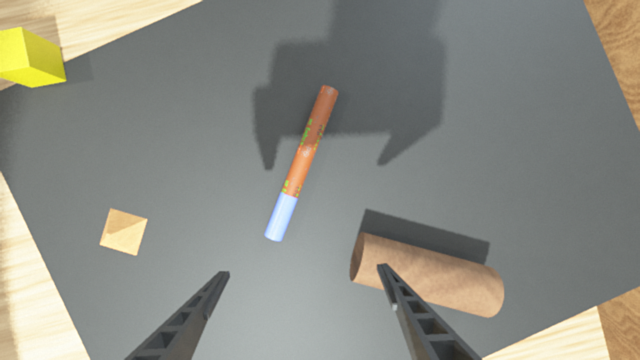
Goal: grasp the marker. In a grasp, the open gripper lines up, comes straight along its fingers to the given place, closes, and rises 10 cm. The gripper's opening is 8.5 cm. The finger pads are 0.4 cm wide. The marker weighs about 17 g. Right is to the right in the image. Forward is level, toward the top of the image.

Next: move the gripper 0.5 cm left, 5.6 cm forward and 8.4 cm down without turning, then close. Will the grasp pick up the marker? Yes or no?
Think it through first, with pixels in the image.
Open fingertips: (255, 176) and (349, 172)
Their height above the table: 0.5 cm
Way in: clear.
The fingers overlap it by 1.2 cm from their tips.
Width at the pads: 1.8 cm
Once gripped, the pads press on it about 20° from head-on.
Weight: about 17 g
Center of mass: (301, 164)
The pads can hold that.
Answer: Yes
